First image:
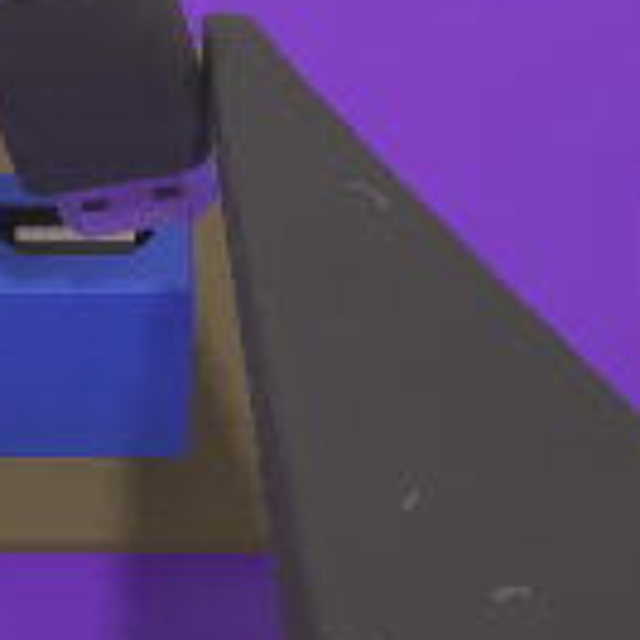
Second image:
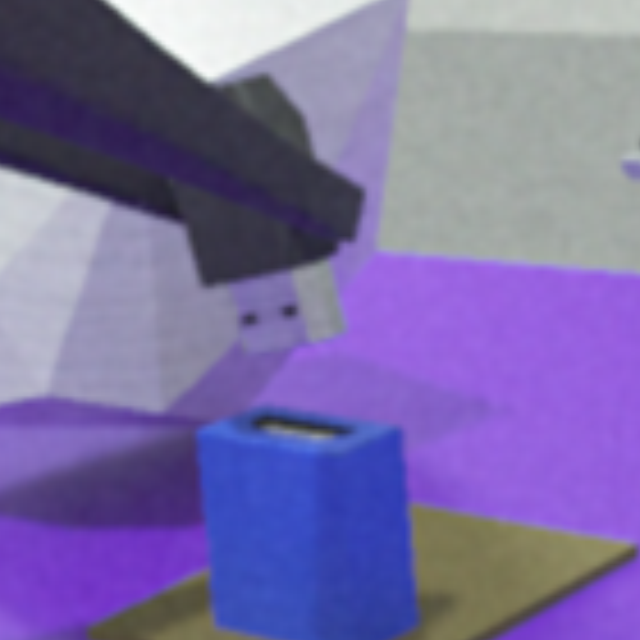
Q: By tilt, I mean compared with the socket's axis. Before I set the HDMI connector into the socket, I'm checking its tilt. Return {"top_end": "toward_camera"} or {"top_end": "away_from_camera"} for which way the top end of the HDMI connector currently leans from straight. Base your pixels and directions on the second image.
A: {"top_end": "away_from_camera"}

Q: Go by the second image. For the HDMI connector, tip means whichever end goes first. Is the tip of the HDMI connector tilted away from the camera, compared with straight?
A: No

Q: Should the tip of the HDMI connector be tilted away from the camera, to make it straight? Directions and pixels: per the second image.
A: Yes

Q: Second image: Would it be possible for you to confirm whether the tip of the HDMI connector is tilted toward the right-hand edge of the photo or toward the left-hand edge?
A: It is tilted toward the right-hand edge.

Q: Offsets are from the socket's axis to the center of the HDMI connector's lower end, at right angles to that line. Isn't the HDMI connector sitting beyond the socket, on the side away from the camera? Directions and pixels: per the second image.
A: No

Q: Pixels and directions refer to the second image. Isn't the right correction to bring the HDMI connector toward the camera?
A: No
